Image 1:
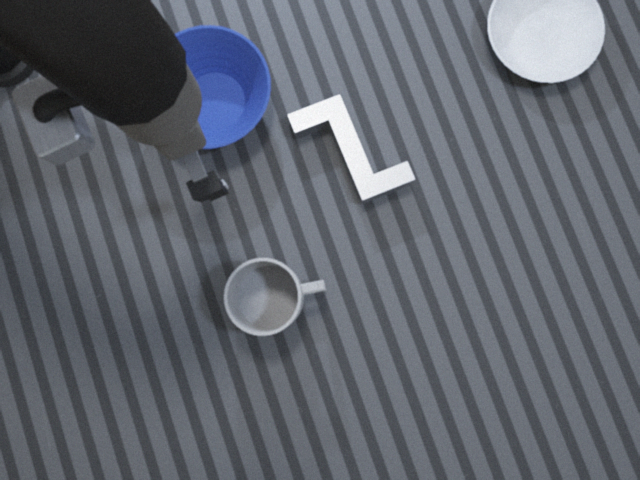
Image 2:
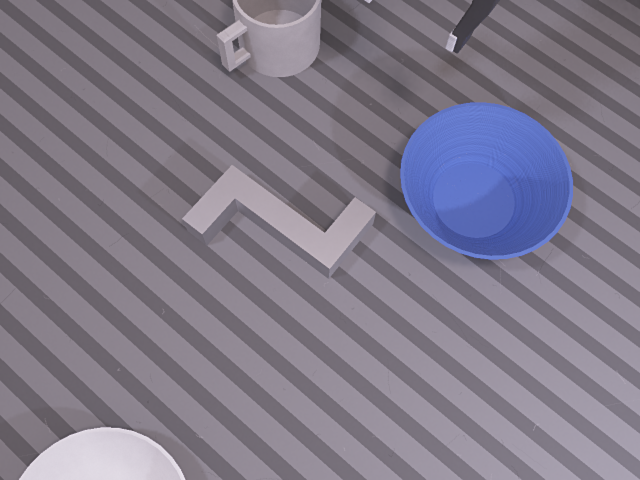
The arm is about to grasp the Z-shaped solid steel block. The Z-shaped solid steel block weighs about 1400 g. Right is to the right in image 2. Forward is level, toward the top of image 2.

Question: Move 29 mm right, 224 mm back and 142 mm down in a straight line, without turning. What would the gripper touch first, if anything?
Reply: Nothing
